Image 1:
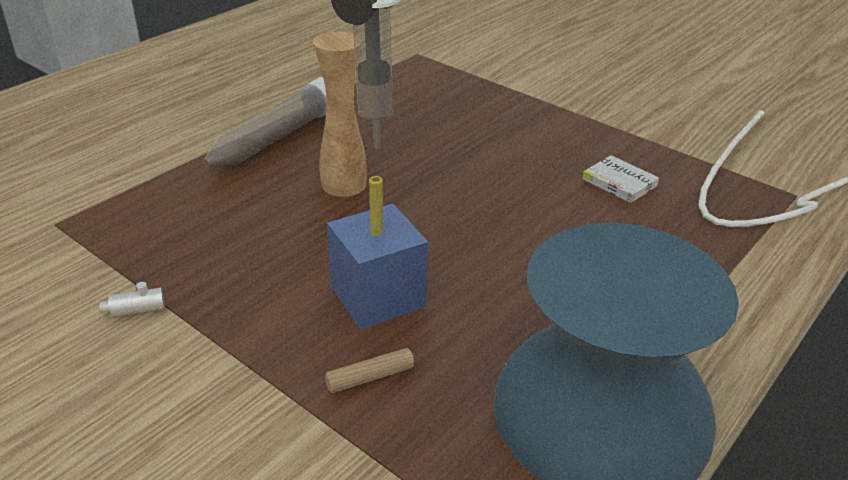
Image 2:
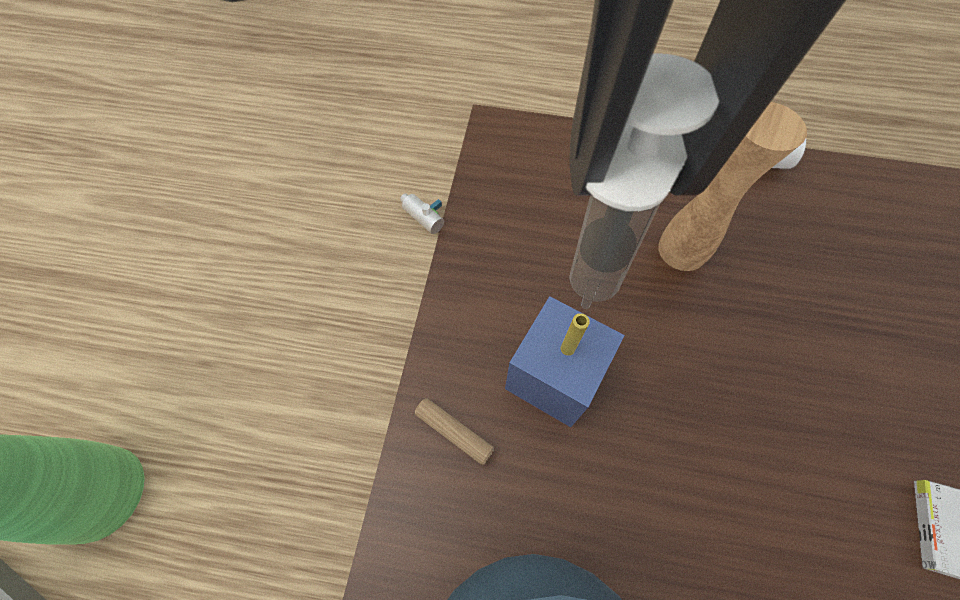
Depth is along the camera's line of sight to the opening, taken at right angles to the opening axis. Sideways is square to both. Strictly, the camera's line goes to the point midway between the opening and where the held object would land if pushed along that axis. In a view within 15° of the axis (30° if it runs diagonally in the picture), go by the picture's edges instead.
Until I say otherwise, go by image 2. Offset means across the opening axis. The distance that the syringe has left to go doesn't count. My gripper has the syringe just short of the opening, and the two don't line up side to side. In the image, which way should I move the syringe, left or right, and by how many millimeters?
Right, 1 mm
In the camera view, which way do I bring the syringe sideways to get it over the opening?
To the right
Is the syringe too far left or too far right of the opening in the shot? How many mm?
Left, 1 mm
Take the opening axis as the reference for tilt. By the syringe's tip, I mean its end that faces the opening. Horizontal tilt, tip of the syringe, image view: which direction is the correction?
Left
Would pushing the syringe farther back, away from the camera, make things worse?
No
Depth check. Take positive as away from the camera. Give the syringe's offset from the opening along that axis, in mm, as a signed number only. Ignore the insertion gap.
-4
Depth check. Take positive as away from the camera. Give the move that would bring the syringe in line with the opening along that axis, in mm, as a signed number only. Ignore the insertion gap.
+4
